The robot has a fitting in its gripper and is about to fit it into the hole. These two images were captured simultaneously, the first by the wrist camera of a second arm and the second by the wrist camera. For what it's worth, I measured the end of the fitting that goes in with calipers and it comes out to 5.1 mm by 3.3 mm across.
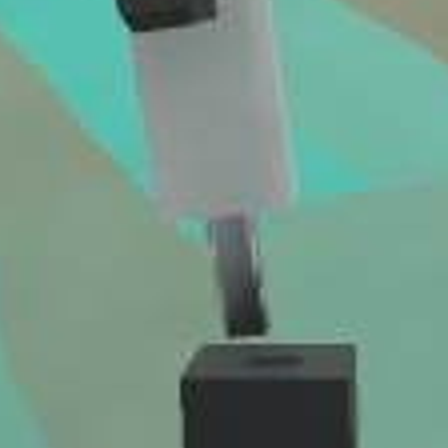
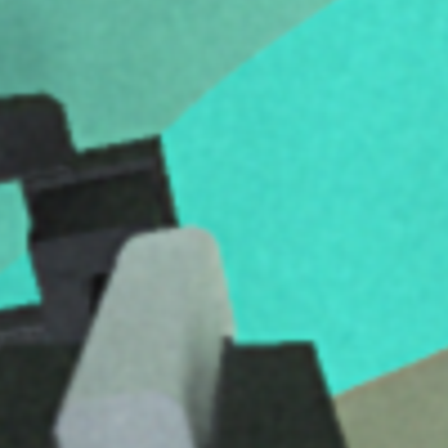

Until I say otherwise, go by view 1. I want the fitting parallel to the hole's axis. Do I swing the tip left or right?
left
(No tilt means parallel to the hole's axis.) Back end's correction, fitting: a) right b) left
a
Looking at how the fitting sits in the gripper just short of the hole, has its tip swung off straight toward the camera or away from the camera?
Its tip has swung 4° away from the camera.
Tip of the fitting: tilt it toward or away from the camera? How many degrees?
Toward, 4°
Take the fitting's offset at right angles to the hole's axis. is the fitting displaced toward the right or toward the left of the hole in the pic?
toward the left
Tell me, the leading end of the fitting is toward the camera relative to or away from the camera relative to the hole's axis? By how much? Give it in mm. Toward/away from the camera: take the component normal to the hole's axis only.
away, 10.5 mm
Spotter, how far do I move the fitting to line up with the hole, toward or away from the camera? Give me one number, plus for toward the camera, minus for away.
+10.5 mm
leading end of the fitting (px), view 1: (248, 332)
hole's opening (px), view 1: (271, 360)
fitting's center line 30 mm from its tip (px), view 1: (203, 48)
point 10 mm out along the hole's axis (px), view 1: (269, 258)
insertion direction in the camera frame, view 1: [0.00, 0.98, 0.19]
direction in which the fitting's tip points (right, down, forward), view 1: [0.12, 0.95, 0.28]
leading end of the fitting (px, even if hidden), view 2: (188, 254)
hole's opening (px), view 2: (104, 297)
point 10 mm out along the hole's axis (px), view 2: (102, 338)
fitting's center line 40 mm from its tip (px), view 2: (153, 399)
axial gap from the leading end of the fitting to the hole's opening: 0.5 mm
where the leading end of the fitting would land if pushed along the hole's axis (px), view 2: (188, 252)
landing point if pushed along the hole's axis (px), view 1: (248, 337)
